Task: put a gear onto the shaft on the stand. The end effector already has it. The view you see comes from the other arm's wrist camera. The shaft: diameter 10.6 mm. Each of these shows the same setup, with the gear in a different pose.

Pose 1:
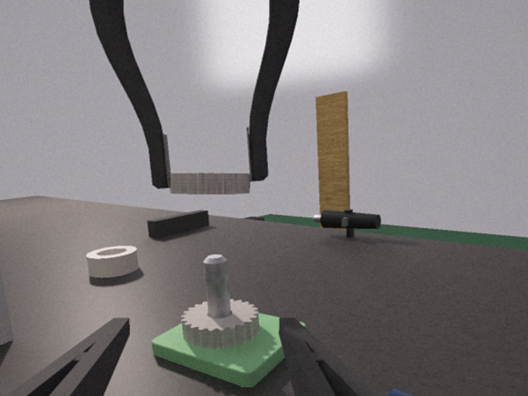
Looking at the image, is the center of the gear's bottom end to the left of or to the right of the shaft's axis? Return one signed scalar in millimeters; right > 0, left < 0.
0.4
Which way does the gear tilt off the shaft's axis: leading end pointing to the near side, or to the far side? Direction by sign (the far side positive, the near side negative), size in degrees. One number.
-3
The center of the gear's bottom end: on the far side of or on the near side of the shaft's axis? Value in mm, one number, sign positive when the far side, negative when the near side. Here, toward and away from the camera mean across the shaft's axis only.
5.2
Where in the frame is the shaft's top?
(214, 256)
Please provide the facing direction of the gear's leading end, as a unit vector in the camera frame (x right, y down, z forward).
[0.00, 0.99, 0.12]

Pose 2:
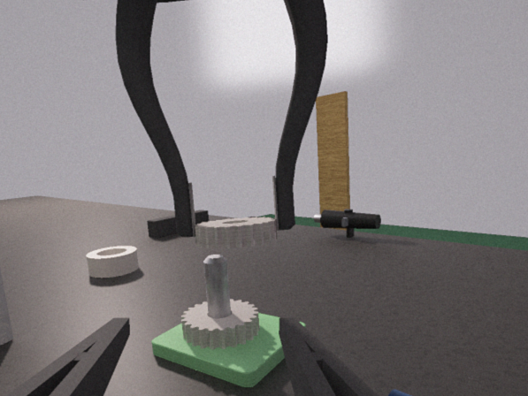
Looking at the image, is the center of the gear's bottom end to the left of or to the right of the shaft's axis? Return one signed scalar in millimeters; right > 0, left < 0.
10.3
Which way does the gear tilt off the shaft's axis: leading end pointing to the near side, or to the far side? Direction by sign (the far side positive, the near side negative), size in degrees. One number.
-4
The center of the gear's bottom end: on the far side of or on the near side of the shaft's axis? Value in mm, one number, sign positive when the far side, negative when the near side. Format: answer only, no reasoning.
-2.3
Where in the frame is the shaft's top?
(214, 256)
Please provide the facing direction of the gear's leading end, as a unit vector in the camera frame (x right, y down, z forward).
[0.08, 0.99, 0.11]

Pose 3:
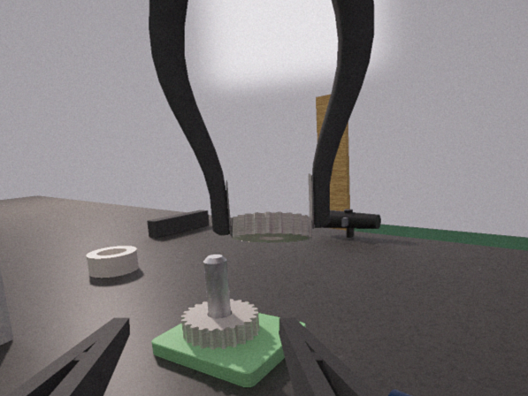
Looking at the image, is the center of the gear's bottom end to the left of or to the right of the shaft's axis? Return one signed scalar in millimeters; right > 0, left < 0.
25.8
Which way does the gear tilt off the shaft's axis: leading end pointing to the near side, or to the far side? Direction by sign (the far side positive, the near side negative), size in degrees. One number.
-19
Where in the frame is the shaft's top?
(214, 256)
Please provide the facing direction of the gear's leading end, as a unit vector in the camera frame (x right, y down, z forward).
[-0.01, 0.99, -0.15]

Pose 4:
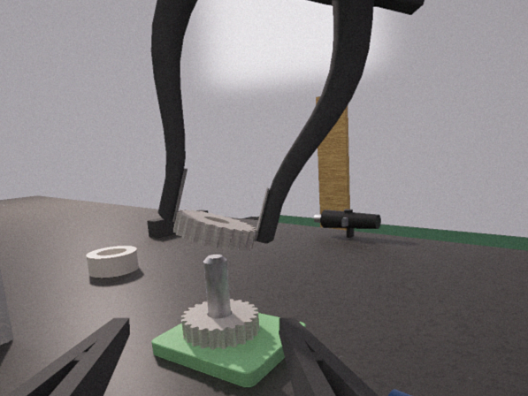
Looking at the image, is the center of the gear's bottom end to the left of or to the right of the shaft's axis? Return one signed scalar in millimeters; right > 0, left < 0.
-0.1
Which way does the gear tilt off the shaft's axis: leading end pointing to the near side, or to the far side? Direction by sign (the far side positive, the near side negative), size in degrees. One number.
0
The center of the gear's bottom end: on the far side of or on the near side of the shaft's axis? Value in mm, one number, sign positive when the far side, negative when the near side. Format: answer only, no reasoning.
-1.9
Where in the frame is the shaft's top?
(214, 256)
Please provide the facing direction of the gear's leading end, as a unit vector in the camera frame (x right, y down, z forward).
[-0.23, 0.96, 0.16]

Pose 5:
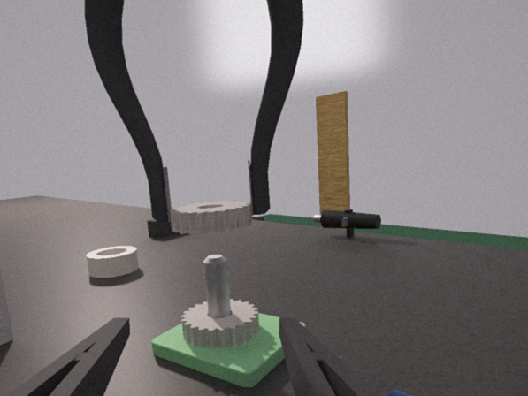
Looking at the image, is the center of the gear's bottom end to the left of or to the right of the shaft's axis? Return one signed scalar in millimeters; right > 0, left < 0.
0.0
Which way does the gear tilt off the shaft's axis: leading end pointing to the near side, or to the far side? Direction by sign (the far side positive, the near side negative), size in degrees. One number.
0
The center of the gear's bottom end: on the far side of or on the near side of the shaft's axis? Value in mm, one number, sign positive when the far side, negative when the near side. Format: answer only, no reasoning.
0.0
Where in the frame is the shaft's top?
(214, 256)
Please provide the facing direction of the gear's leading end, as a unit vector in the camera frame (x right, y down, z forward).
[0.08, 0.98, 0.18]
